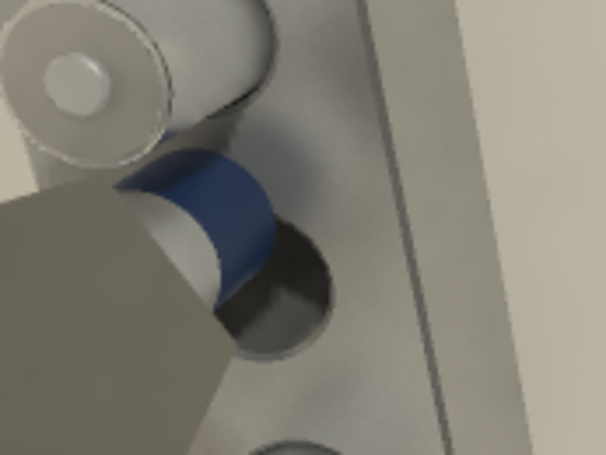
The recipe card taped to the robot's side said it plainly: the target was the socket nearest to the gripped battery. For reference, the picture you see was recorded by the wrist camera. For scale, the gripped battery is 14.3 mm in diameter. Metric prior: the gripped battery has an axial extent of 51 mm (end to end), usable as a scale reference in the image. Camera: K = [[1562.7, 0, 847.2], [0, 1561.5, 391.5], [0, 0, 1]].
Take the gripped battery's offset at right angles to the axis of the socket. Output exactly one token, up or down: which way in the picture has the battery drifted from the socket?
up
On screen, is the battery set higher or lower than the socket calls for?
higher
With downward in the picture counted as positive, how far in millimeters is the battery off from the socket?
-7.1 mm
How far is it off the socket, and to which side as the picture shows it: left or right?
3.6 mm to the left
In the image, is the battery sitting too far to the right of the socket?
No
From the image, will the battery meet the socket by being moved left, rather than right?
No
